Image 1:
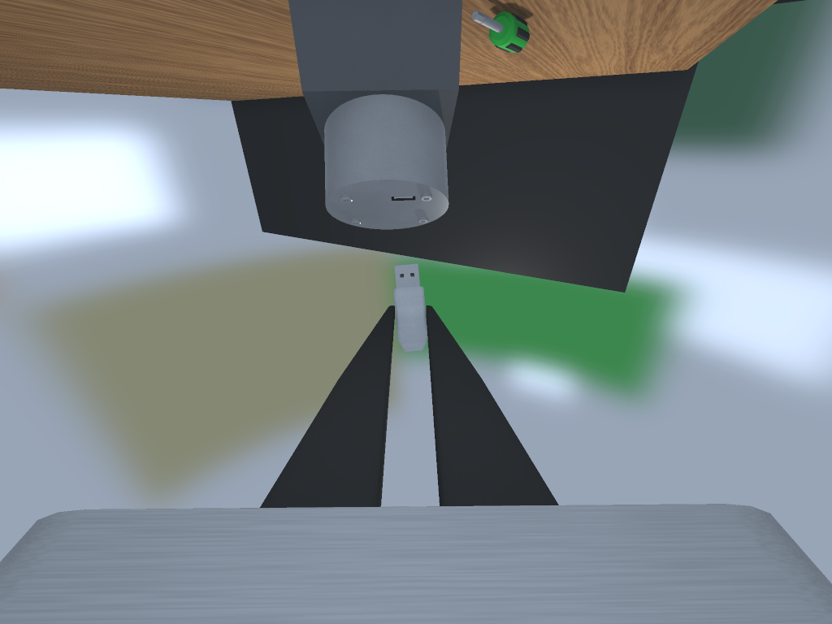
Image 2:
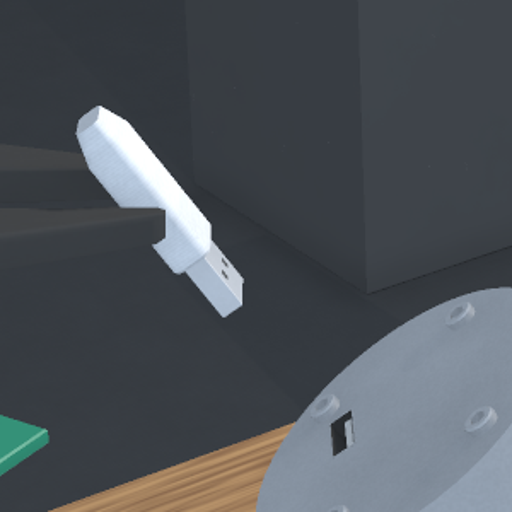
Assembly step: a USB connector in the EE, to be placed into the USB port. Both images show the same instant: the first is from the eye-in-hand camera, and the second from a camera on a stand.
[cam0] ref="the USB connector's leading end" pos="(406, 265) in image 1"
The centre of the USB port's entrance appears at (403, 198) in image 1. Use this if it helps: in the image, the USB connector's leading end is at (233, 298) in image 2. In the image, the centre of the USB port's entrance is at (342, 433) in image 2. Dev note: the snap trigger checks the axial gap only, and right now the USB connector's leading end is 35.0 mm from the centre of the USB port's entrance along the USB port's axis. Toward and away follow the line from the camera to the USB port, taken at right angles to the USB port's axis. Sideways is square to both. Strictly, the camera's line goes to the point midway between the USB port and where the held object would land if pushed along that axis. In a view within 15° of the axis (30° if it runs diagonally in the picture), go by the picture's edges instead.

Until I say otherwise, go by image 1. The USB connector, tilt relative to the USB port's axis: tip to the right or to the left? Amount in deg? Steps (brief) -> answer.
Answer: Tip at (406, 265)
30 mm back along its center line: (411, 323)
If it were straight, that would be at (408, 323)
The difference has a component of 3.2 px to the right
At about 1.99 px/mm, that's 3.2 / 1.99 = 1.6 mm
Its tail end leans asin(1.6 / 30) = 3° that way, so its tip points to the left
So: 3 degrees left

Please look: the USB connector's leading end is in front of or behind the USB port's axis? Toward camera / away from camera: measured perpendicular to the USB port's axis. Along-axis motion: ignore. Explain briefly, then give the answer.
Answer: Image 1: tip at (406, 265), USB port at (403, 198)
Image 2: tip at (233, 298), USB port at (342, 433)
Let g be the gap along the axis, d the offset away from image 1's camera, and s the offset to the right in image 1
s ≈ 0.1 mm
In image 1 it looks 32.3 mm out along the axis: 0.91 g + 0.41 d = 32.3
In image 2 it looks 0.7 mm across the axis (right is positive): 0.96 d + 0.27 s = 0.7
Solving: g = 35.2 mm, d = 0.7 mm
So: Behind
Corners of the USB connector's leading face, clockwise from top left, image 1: (394, 265), (417, 263), (417, 265), (394, 267)
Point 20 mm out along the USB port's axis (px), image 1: (404, 236)
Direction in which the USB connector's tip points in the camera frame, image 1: [-0.09, -0.99, 0.09]
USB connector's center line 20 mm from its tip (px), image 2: (167, 217)
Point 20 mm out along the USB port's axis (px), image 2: (279, 358)
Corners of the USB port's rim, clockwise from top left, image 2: (330, 424), (351, 409), (355, 442), (333, 457)
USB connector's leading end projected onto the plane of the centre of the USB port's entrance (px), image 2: (345, 430)
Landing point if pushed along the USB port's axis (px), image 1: (403, 199)
